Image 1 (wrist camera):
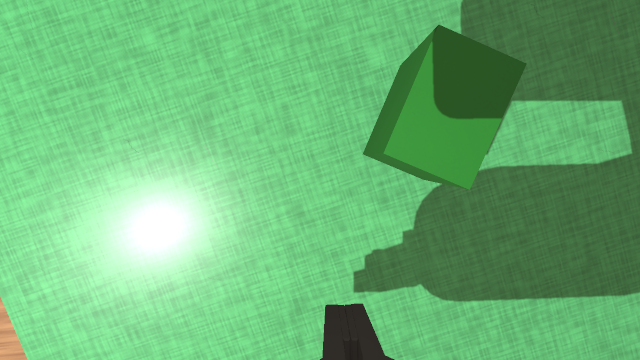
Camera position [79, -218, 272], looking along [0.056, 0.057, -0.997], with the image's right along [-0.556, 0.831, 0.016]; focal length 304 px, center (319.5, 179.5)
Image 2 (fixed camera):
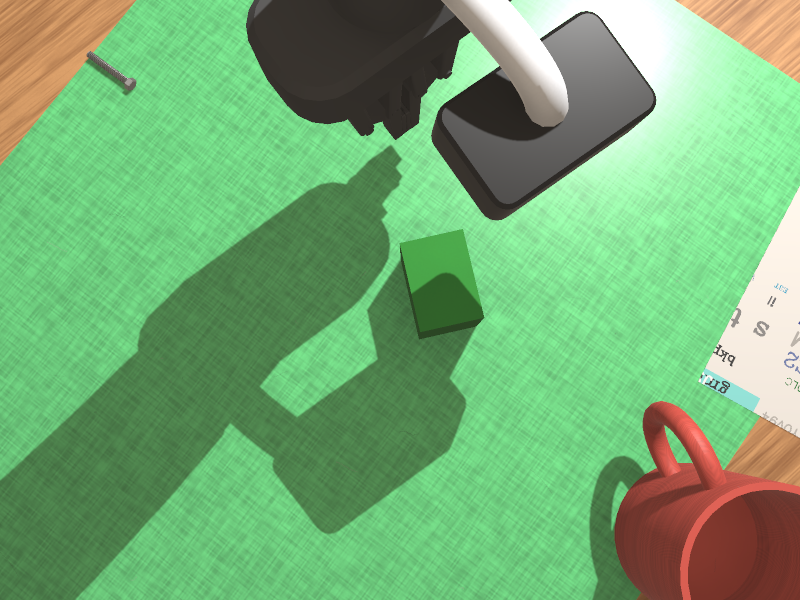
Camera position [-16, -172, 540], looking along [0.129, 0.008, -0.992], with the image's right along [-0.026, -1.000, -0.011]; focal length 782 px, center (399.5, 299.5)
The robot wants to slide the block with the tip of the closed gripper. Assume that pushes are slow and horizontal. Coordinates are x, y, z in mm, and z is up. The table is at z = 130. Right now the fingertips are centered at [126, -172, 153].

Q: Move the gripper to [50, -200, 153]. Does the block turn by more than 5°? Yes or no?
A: Yes

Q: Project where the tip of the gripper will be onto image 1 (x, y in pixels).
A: [395, 121]

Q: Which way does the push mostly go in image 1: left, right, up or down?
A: up

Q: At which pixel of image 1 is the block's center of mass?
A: [429, 117]

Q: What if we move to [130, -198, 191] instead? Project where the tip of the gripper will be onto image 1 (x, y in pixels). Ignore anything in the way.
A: [272, 348]

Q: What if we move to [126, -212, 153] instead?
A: [262, 263]
